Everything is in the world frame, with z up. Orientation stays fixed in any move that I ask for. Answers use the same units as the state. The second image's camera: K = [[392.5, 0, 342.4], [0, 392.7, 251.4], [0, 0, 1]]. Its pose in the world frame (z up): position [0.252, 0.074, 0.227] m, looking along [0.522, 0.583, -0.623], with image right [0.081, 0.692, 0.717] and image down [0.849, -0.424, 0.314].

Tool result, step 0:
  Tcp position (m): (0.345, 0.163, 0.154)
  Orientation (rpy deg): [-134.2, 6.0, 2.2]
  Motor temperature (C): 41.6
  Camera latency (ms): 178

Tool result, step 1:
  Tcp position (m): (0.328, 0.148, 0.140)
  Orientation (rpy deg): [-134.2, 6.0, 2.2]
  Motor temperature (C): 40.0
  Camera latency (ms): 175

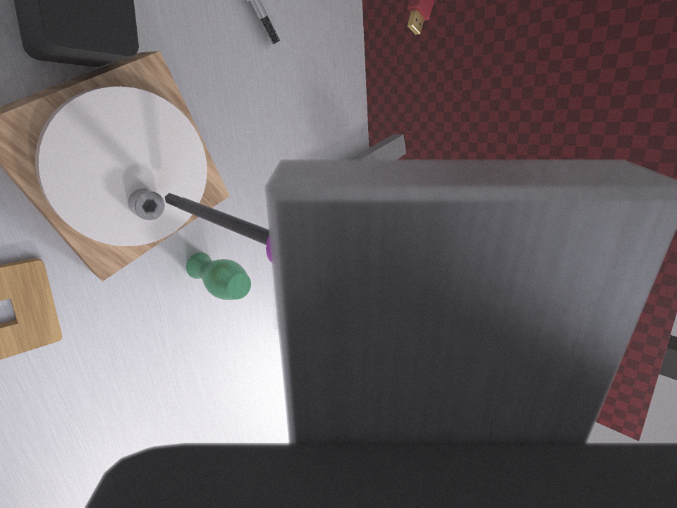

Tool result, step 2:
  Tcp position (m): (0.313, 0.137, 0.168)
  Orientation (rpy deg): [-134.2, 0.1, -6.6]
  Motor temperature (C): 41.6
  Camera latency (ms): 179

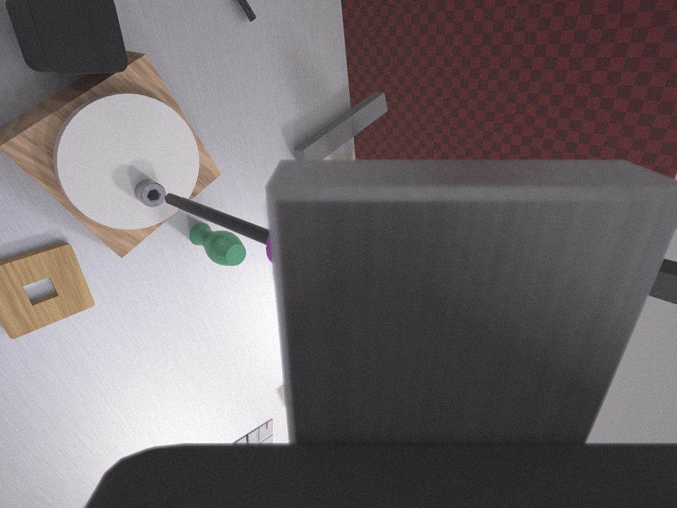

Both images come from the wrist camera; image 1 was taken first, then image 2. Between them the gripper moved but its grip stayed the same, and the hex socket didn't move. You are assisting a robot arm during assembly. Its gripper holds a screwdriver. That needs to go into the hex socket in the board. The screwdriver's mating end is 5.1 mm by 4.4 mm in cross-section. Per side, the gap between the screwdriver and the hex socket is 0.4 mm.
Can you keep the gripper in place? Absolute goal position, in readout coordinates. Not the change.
(0.313, 0.137, 0.168)
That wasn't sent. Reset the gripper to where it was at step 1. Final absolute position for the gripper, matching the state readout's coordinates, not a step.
(0.328, 0.148, 0.140)
